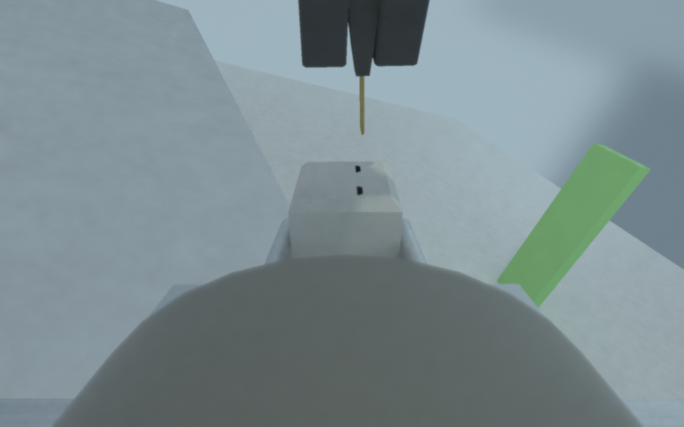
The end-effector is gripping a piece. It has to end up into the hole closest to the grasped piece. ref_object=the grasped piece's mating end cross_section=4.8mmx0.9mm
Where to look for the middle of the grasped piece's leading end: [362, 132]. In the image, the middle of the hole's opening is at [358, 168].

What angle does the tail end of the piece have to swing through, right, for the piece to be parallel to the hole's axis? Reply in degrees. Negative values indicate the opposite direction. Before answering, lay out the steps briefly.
Tip at [362, 132]
20 mm back along its center line: [361, 51]
If it were straight, that would be at [363, 50]
The difference has a component of 1.9 px left
At about 4.22 px/mm, that's 1.9 / 4.22 = 0.5 mm
Its tail end leans asin(0.5 / 20) = 1° that way, so its tip points right
Final answer: 1

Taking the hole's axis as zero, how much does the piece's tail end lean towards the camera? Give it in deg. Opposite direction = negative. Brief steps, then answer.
If it were straight, the piece would be seen about 74° from end-on
It's seen about 67° from end-on
Its tail end leans 74 - 67 = 7° towards the camera, so its tip points away from the camera
Final answer: 7
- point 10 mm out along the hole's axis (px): [358, 132]
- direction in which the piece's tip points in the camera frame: [0.03, 0.82, 0.57]
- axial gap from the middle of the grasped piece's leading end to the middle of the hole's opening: 9.7 mm
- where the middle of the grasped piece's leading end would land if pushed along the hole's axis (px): [361, 166]
